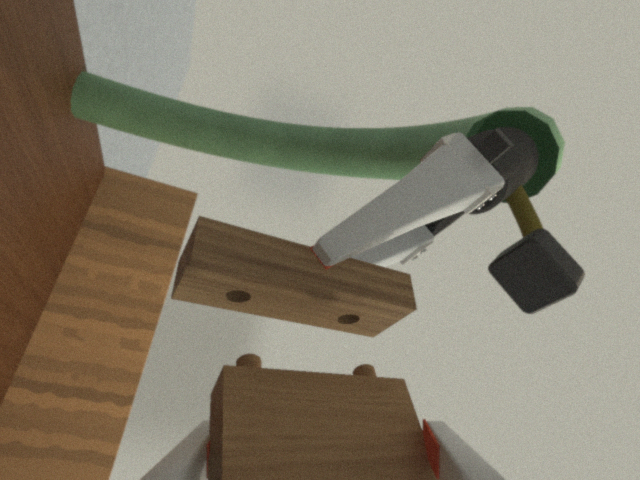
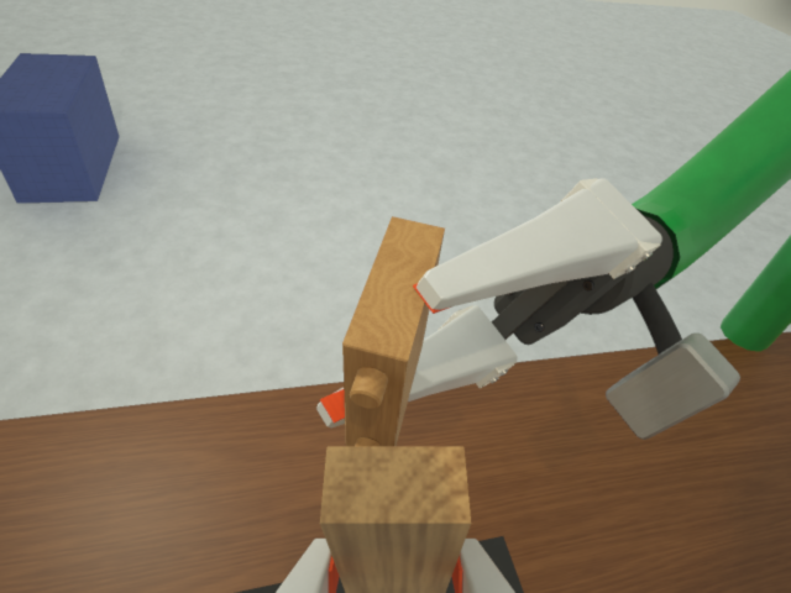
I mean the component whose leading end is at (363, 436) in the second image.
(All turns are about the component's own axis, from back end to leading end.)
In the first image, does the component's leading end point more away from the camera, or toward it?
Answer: away
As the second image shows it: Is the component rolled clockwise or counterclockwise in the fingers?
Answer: counterclockwise
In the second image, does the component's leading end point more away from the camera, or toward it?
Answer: toward
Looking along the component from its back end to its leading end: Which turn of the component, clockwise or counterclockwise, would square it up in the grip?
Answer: counterclockwise
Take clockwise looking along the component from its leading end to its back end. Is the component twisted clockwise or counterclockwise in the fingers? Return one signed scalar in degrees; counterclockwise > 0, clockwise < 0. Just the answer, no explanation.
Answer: +23
